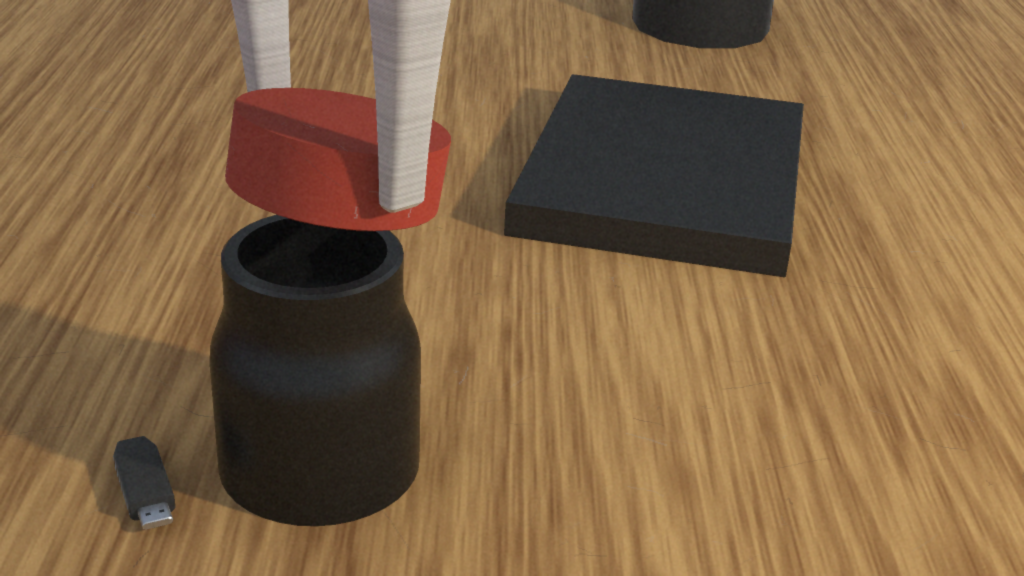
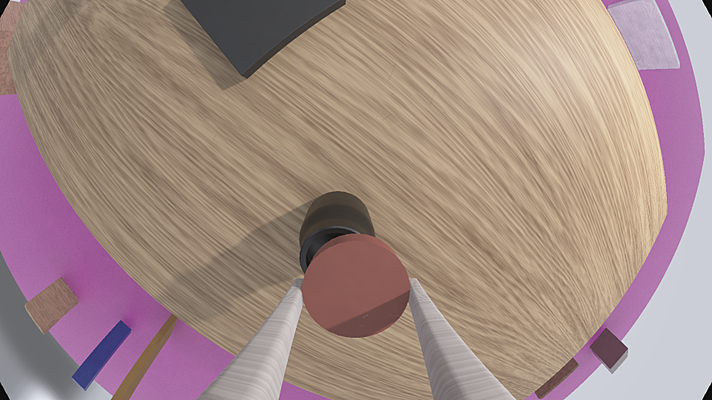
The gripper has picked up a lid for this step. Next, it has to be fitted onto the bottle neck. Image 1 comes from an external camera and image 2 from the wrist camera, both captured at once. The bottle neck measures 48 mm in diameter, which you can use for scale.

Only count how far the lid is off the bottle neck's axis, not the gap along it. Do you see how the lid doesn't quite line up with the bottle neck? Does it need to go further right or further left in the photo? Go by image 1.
It needs to go further left.
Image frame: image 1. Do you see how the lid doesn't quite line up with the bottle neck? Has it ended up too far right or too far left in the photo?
It's ended up too far right.
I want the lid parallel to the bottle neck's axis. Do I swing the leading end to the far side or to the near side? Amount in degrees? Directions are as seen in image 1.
Far side, 8 deg
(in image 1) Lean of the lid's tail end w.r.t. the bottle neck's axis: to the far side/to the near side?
Far side
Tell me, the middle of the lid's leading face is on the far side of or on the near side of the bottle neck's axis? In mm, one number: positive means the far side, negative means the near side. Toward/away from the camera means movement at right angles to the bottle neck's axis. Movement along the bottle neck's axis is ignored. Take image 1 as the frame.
-9
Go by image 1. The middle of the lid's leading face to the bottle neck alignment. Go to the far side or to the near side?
Far side
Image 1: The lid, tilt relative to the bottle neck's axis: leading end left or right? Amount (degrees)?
Left, 10 deg
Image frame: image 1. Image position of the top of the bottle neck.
(312, 250)
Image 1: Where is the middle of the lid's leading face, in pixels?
(333, 191)
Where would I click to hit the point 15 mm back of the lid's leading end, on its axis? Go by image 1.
(341, 134)
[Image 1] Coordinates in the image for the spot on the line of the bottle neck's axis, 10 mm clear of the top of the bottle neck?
(311, 216)
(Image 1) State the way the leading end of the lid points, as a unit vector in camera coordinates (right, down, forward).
[-0.19, 0.91, 0.36]
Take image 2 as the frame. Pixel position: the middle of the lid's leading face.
(355, 279)
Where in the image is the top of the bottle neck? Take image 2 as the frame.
(336, 261)
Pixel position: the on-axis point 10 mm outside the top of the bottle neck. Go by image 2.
(336, 269)
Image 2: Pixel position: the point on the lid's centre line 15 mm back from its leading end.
(356, 290)
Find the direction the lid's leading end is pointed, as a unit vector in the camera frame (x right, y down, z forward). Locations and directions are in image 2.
[-0.02, -0.05, 1.00]
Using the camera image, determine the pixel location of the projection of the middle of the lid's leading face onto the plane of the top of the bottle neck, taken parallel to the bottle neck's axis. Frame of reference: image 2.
(353, 261)
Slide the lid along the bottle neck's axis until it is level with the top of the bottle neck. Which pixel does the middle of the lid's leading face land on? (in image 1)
(334, 267)
